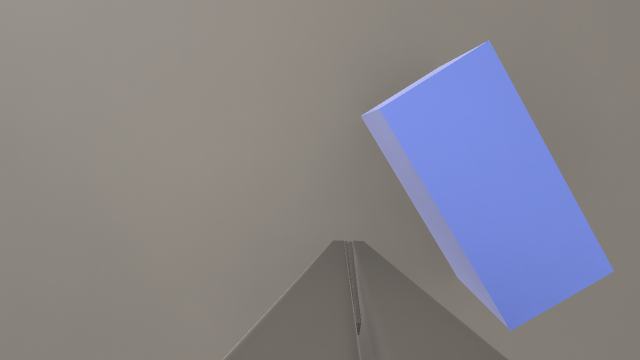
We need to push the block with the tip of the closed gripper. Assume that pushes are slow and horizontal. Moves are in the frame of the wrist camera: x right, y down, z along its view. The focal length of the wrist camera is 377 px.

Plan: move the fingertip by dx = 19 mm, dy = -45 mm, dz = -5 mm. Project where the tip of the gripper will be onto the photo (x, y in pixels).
[422, 79]

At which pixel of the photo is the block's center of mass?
[470, 183]

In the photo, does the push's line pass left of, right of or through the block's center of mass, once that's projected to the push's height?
Left of it

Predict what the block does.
It slides, and turns clockwise by about 25° (seen from above).
